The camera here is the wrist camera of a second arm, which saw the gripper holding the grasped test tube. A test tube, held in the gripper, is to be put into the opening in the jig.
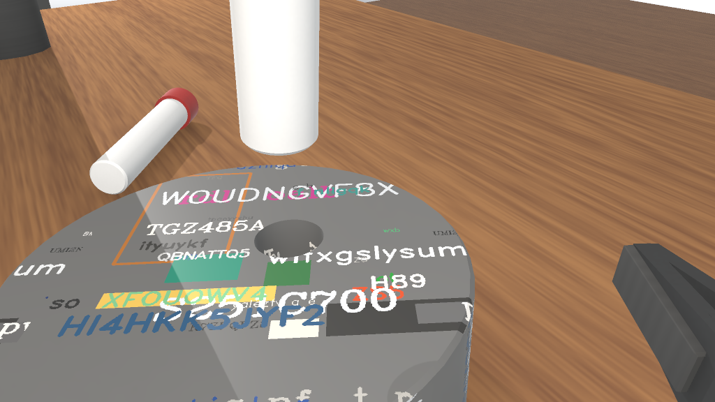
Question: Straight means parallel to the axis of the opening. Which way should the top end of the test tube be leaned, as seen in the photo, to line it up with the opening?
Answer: Left

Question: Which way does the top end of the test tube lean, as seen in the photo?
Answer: Right

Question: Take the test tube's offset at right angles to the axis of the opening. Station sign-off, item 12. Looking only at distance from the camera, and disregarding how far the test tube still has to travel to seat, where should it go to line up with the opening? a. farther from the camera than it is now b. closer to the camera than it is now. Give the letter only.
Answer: a

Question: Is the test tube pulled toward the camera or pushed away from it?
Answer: pulled

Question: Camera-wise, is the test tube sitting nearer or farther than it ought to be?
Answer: nearer

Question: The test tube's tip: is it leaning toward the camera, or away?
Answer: away
